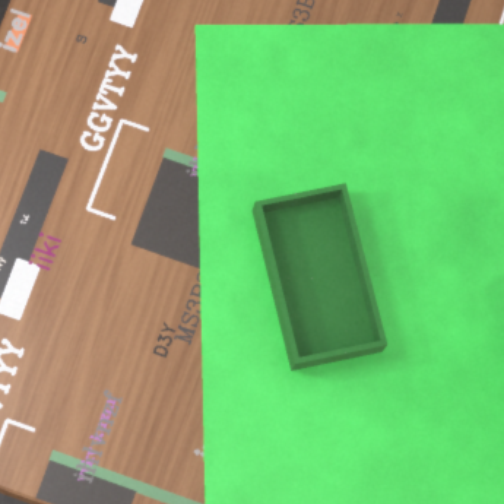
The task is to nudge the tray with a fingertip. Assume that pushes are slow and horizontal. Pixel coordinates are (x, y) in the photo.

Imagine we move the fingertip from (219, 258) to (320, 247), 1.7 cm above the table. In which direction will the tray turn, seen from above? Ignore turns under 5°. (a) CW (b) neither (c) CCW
a
